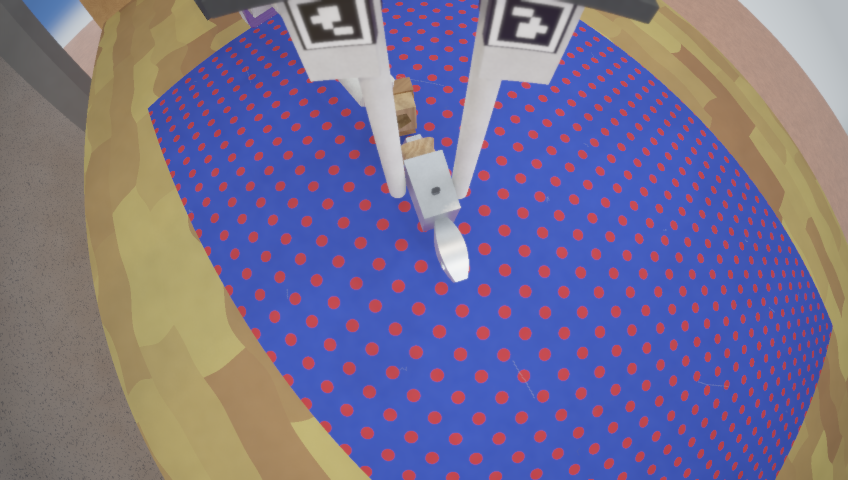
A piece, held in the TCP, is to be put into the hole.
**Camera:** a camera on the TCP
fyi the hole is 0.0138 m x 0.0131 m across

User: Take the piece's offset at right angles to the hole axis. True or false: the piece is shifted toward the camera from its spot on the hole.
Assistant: True

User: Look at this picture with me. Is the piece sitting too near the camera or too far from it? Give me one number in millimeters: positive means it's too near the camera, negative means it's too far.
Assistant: +8.3 mm

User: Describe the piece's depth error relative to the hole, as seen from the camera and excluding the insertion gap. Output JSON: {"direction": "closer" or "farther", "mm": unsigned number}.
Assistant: {"direction": "closer", "mm": 8.3}

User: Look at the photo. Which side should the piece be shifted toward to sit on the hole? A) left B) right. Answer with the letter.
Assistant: A

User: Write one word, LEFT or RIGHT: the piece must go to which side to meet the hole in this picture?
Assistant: LEFT

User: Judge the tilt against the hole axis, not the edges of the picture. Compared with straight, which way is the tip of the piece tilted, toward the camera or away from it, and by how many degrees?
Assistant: Toward the camera, 9°

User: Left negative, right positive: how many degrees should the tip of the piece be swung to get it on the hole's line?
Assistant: 3°

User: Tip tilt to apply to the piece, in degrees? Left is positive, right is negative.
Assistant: -3°
